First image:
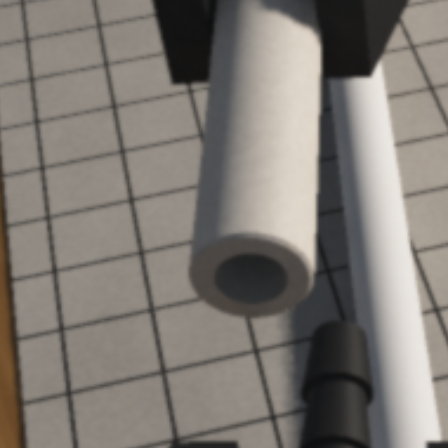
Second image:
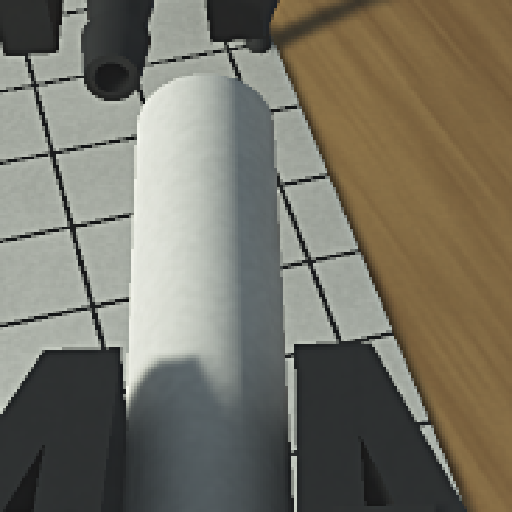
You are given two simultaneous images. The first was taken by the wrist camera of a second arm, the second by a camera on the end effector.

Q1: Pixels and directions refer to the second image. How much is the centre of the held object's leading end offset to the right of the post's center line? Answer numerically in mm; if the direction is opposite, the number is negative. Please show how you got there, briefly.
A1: Leading end at (205, 125), post at (111, 78)
Gap along the axis ≈ 5.8 mm
Pushed straight on, it lands at (207, 77)
Its miss has a component of 95.3 px to the right
Scale that way ≈ 14.31 px/mm
Offset = 95.3 / 14.31 = 6.7 mm
So: 6.7
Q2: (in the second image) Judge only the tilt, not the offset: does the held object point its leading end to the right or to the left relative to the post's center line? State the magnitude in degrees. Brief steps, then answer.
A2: Leading end at (205, 125)
30 mm back along its center line: (207, 467)
If it were straight, that would be at (194, 449)
The difference has a component of 15.0 px to the right
At about 18.26 px/mm, that's 15.0 / 18.26 = 0.8 mm
Its tail end leans asin(0.8 / 30) = 2° that way, so its leading end points to the left
So: 2° left
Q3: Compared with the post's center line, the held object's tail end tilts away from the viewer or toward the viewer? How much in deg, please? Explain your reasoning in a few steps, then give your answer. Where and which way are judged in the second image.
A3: If it were straight, the held object would be seen about 36° from end-on
It's seen about 39° from end-on
Its tail end leans 39 - 36 = 3° away from the viewer, so its leading end points toward the viewer
So: 3° away
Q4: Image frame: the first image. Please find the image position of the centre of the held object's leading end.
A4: (251, 278)
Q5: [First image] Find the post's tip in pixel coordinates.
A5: (339, 337)
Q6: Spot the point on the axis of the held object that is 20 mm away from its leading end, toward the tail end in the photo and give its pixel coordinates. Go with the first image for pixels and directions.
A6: (263, 99)
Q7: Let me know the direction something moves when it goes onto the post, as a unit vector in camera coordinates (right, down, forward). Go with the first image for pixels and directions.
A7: [0.00, 0.68, -0.73]
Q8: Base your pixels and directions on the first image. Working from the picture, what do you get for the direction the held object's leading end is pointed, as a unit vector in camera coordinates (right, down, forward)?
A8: [0.02, 0.65, -0.76]
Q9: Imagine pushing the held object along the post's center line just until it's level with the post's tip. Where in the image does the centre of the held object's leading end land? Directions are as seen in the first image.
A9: (245, 341)
